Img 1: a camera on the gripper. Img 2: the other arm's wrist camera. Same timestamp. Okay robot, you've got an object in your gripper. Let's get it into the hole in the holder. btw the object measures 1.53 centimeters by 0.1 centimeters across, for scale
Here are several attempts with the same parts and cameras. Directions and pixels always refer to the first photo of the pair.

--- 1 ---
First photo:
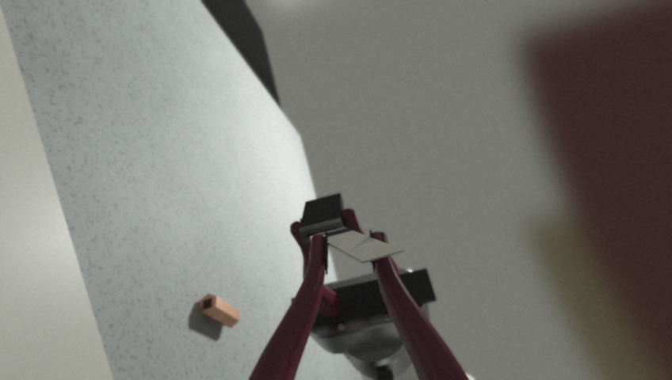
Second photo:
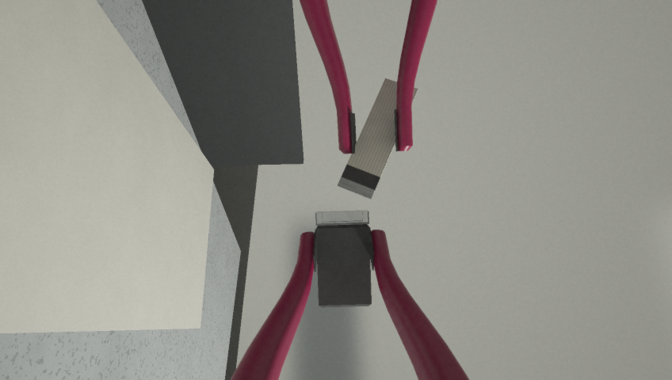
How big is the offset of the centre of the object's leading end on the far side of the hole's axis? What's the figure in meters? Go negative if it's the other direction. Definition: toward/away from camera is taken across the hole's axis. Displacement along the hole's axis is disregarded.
-0.005
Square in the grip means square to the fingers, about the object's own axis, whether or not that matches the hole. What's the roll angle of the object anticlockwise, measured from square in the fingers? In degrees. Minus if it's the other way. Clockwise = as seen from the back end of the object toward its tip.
7.2
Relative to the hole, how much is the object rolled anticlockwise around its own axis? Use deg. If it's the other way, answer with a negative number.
-8.6
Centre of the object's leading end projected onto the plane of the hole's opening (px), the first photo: (329, 224)

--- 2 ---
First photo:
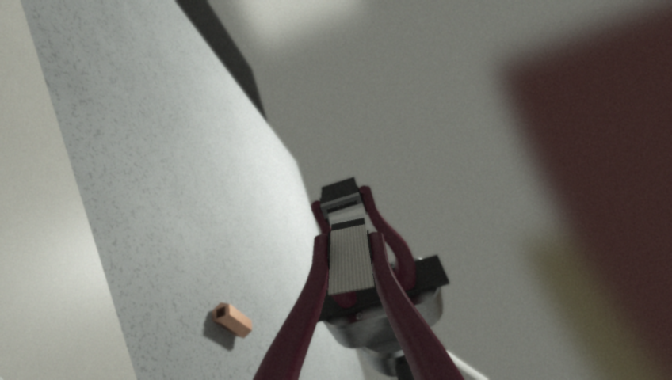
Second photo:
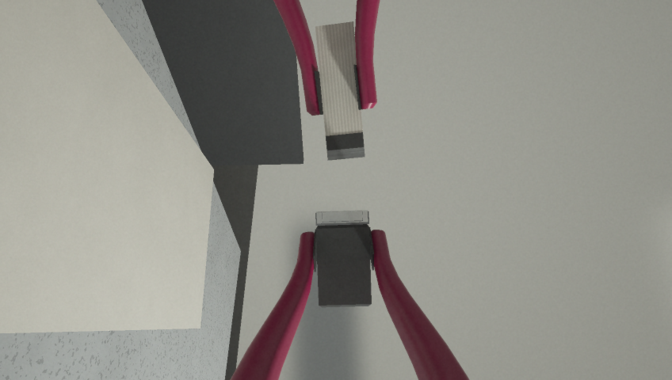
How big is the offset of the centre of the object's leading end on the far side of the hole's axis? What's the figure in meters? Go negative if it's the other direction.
-0.002
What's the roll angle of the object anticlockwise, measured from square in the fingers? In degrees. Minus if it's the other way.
9.9
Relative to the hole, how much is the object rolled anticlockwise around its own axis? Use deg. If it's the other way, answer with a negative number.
-4.9
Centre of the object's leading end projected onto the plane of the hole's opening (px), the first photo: (345, 202)

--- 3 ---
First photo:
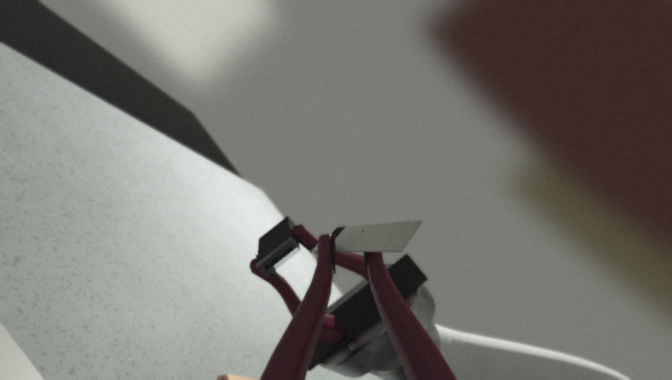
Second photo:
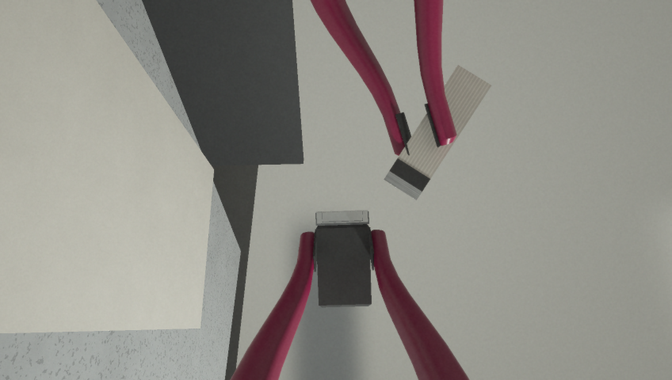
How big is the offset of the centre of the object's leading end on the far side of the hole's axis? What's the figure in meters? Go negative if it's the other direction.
-0.009
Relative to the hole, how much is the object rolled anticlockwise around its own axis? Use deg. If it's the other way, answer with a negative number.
-3.2
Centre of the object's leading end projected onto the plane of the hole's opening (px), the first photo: (320, 233)
